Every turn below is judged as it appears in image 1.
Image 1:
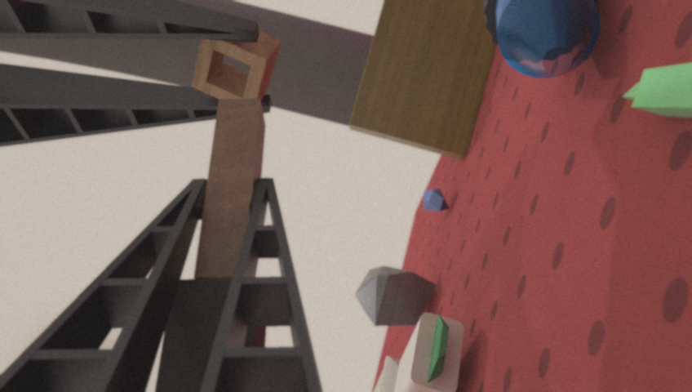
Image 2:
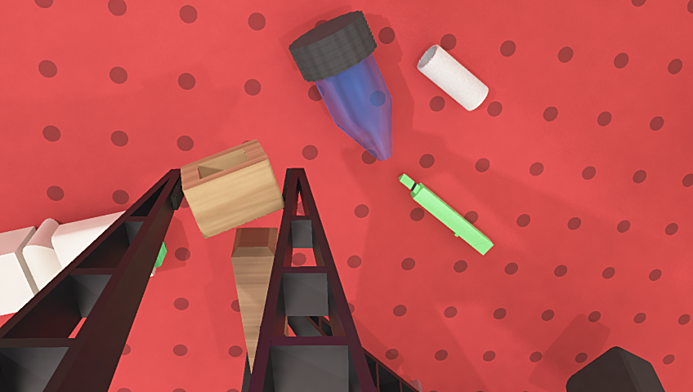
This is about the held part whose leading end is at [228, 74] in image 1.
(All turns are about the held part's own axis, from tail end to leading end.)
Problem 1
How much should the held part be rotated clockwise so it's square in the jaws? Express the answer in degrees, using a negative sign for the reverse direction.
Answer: -16.5

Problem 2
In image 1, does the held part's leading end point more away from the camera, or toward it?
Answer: Toward
